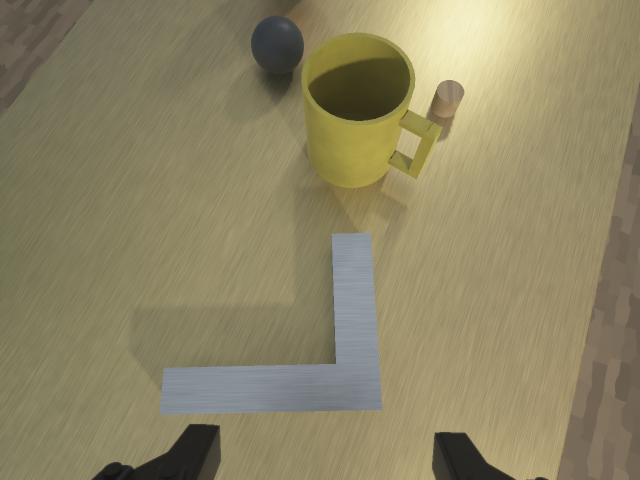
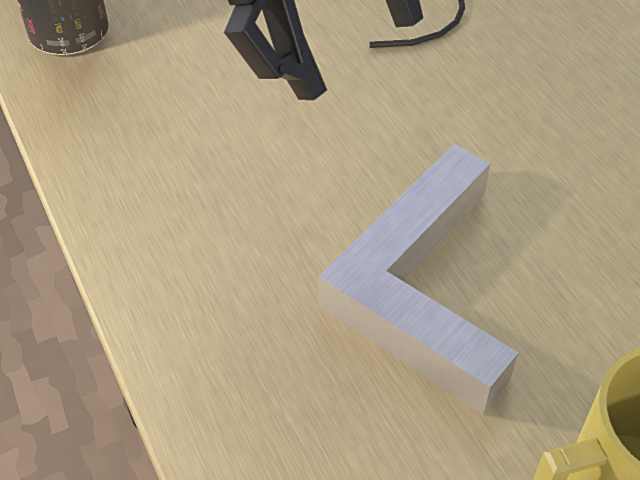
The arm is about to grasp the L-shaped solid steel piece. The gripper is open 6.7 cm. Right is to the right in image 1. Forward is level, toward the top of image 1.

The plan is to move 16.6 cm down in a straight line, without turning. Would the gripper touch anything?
Yes.
